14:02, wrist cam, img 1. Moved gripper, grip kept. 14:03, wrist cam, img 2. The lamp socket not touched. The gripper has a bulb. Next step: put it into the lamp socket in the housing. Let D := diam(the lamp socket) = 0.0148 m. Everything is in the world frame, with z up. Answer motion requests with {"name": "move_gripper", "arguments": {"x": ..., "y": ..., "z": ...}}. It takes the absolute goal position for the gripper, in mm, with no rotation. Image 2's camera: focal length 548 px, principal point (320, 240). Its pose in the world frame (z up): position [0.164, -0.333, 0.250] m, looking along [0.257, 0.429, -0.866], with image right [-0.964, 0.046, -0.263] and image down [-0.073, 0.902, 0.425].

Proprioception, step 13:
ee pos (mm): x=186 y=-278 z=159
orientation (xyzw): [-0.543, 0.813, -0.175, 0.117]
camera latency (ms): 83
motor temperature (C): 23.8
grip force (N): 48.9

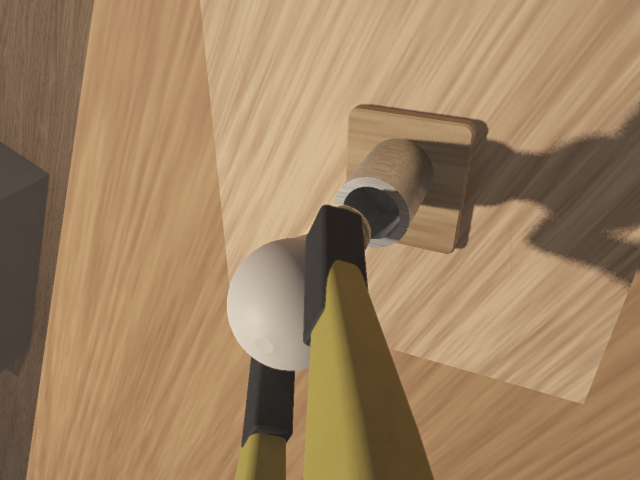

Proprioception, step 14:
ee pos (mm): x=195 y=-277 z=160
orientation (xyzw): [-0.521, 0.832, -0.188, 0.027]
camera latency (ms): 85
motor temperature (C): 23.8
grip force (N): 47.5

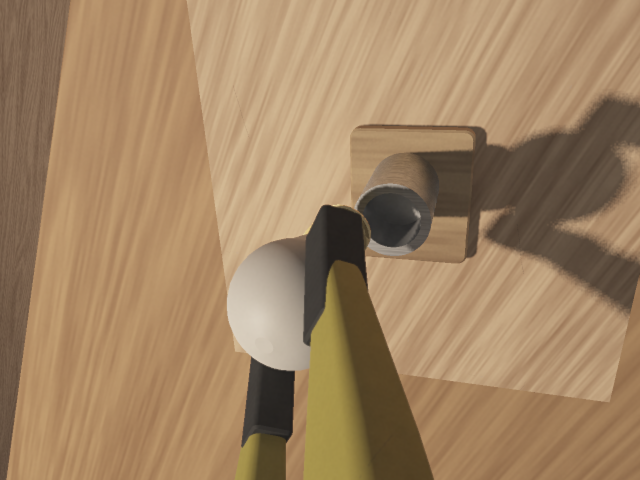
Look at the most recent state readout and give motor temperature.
23.8 C

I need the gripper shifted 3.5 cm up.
{"name": "move_gripper", "arguments": {"x": 195, "y": -277, "z": 195}}
